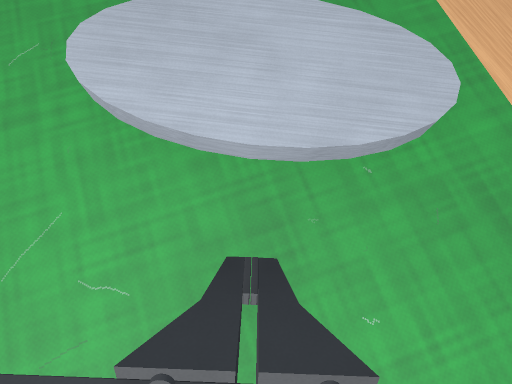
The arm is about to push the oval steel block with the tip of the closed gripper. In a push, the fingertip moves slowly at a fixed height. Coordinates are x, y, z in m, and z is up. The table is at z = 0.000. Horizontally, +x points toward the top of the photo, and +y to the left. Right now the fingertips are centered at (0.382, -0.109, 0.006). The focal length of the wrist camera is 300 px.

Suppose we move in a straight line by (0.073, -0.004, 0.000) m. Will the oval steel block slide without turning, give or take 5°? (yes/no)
yes

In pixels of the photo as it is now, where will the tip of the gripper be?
(260, 100)

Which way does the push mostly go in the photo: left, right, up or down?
up

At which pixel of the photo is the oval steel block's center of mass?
(260, 71)

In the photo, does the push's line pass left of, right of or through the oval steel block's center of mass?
Through it
